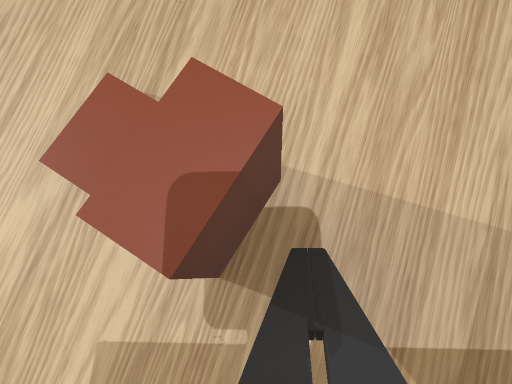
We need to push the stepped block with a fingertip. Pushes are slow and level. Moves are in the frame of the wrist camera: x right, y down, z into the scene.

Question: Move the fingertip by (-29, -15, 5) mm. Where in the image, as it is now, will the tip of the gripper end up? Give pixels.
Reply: (223, 207)

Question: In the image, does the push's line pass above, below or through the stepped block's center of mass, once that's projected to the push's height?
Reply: Through it

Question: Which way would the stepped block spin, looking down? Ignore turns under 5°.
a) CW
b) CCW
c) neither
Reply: c
